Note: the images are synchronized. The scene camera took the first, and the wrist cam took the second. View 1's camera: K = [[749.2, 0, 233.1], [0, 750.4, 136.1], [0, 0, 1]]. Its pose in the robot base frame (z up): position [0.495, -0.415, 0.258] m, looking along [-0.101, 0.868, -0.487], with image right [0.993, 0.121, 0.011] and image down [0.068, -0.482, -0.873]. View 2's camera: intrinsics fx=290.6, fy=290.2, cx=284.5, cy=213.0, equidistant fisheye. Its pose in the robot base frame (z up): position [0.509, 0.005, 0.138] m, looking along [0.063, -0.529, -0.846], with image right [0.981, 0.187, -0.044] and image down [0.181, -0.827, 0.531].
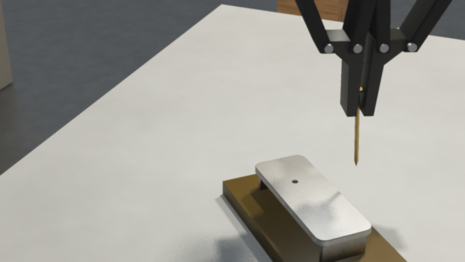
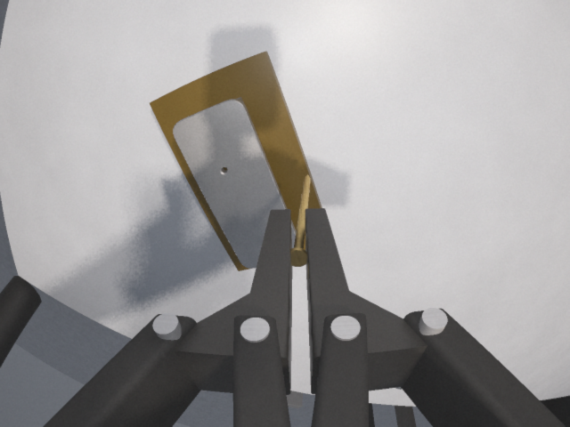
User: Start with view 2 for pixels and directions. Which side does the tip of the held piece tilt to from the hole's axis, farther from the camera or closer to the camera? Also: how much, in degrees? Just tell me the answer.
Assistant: 1° closer

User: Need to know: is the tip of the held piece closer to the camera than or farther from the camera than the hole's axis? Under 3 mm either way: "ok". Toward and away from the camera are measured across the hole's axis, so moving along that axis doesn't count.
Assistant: closer

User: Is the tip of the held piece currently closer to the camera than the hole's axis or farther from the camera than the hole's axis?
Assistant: closer
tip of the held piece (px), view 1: (356, 166)
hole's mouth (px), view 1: (294, 181)
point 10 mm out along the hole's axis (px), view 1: (295, 166)
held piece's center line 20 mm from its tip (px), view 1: (356, 135)
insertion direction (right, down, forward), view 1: [-0.01, 0.87, 0.49]
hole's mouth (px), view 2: (224, 170)
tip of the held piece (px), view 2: (307, 175)
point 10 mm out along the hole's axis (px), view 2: (218, 180)
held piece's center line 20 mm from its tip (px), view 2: (304, 200)
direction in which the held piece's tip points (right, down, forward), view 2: [0.12, -0.53, 0.84]
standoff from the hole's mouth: 8.1 mm
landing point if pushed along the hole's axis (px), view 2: (307, 167)
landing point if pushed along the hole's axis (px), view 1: (354, 178)
